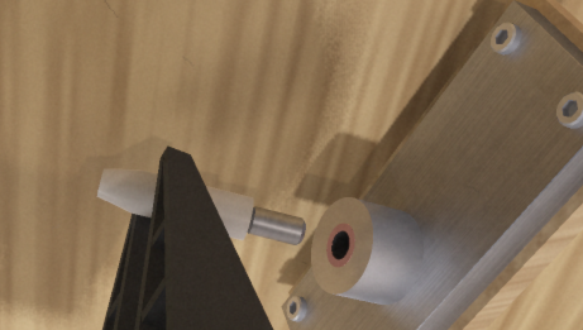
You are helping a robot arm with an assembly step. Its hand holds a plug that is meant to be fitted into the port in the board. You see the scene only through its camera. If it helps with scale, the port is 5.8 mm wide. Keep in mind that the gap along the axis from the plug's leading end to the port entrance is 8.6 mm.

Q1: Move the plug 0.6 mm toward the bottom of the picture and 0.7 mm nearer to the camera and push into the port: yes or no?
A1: No. Tilt the plug's tail end 21° nearer to the camera, pivoting on its tip. Then make that move, and slide it straight in.
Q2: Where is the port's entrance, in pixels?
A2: x=340, y=245
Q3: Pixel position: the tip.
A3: x=302, y=232
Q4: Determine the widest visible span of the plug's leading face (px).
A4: 20
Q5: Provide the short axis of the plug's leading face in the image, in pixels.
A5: 4
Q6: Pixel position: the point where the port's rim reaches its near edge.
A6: x=349, y=247
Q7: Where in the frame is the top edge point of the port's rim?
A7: x=343, y=230
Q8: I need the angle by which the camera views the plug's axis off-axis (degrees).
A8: 78
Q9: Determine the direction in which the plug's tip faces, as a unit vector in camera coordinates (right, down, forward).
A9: [0.97, 0.24, 0.00]
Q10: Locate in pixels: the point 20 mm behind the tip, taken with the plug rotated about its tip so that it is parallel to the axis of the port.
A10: x=212, y=210
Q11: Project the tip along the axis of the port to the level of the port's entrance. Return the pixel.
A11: x=339, y=241
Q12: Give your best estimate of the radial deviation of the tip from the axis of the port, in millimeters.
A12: 1.0
